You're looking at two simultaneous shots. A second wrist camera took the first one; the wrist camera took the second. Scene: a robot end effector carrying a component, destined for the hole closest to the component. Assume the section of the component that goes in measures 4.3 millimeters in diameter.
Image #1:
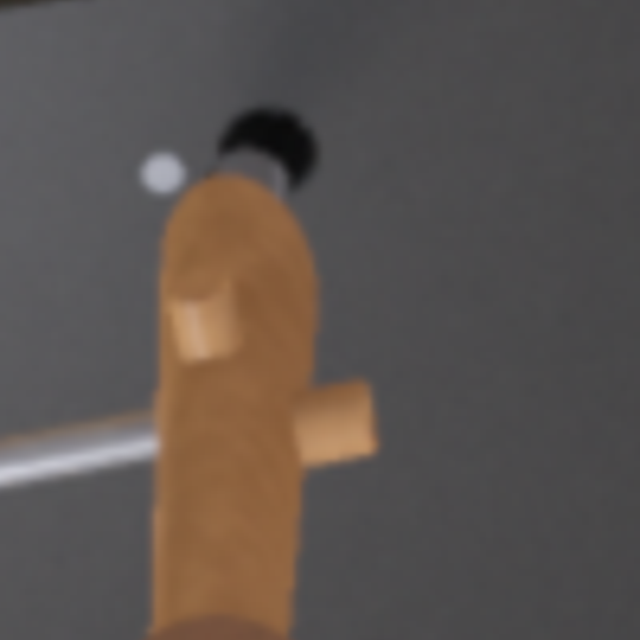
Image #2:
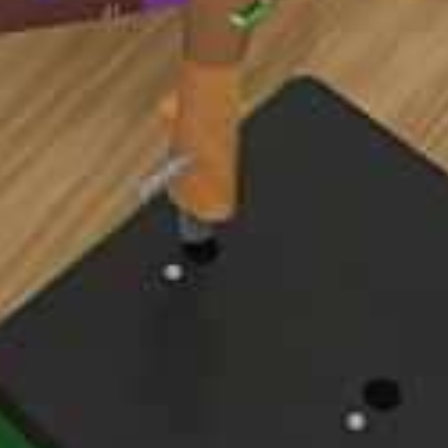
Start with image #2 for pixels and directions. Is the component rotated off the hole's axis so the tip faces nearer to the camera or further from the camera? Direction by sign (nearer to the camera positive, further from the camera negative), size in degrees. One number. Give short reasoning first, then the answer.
If it were straight, the component would be seen about 31° from end-on
It's seen about 33° from end-on
Its back end leans 33 - 31 = 2° further from the camera, so its tip points nearer to the camera
=> 2
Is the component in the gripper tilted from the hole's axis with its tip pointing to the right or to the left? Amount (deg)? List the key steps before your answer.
Tip at [194, 230]
30 mm back along its center line: [210, 92]
If it were straight, that would be at [210, 102]
The difference has a component of 1.5 px to the left
At about 8.48 px/mm, that's 1.5 / 8.48 = 0.2 mm
Its back end leans asin(0.2 / 30) = 0° that way
=> 0°
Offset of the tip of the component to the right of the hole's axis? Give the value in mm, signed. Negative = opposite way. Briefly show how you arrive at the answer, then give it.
Tip at [194, 230], hole at [200, 248]
Gap along the axis ≈ 4.8 mm
Pushed straight in, it lands at [192, 247]
Its miss has a component of 8.2 px to the left
Scale that way ≈ 7.29 px/mm
Offset = 8.2 / 7.29 = 1.1 mm
=> -1.1
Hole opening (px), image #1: [268, 153]
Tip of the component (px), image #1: [245, 189]
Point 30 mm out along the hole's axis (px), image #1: [233, 523]
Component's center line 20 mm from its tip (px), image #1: [232, 414]
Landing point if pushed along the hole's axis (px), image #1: [250, 141]
